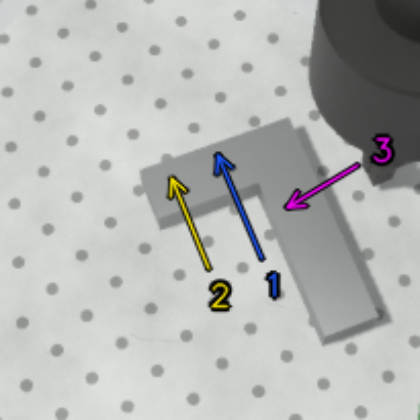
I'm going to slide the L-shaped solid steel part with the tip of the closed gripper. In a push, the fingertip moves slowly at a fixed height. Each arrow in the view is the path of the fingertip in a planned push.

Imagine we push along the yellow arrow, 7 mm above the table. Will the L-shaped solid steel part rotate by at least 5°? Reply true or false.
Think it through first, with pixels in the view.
The push goes from (208, 268) to (172, 178).
In the view, it goes mostly up.
The center of mass is at (271, 214).
The push's line passes left of the center of mass.
Pushing up, left of the center of mass, turns it clockwise.
Answer: true
